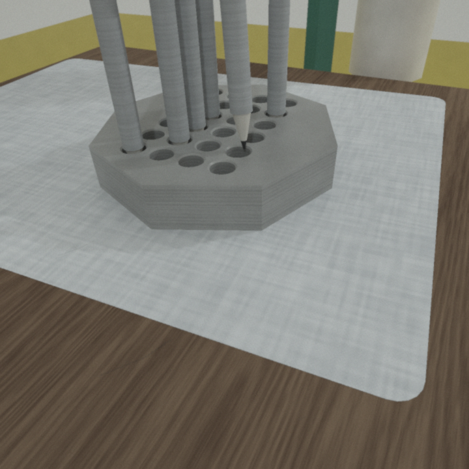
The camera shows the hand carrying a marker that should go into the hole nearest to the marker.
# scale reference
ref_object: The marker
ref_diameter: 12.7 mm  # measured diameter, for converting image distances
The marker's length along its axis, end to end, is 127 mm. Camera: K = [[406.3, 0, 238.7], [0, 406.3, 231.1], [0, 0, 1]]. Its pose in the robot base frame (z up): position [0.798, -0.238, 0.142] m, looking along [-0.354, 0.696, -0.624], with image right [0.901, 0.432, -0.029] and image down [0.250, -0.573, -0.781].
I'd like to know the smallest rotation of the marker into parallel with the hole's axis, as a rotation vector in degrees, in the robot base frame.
[3, 5, 0]
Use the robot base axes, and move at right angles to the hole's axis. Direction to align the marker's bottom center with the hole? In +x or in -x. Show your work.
Move right ≈ -3.6 mm, along [0.90, 0.44, 0.00]
Move away from the camera ≈ -1.9 mm, along [-0.44, 0.90, 0.00]
x: -3.6 × 0.9 + -1.9 × -0.44 = -2.4 mm
Answer: -x
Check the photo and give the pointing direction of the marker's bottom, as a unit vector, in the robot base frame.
[0.08, -0.05, -1.00]
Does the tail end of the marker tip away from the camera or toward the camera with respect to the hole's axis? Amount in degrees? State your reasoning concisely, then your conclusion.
If it were straight, the marker would be seen about 63° from end-on
It's seen about 67° from end-on
Its tail end leans 67 - 63 = 4° away from the camera, so its bottom points toward the camera
Answer: 4 degrees away
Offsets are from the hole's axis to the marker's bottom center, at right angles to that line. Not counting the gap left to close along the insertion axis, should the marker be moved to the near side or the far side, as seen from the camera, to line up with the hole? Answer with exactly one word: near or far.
near
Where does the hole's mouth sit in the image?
[238, 150]
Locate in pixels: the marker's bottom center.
[244, 148]
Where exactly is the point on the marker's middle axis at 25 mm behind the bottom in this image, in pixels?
[241, 106]
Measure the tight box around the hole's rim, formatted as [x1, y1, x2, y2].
[225, 145, 250, 156]
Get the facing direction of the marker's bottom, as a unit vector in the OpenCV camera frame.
[0.08, 0.82, 0.56]
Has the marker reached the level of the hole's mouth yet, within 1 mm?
Yes
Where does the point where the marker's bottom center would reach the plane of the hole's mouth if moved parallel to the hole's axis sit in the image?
[244, 149]
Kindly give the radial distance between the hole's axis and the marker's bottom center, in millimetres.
4.1
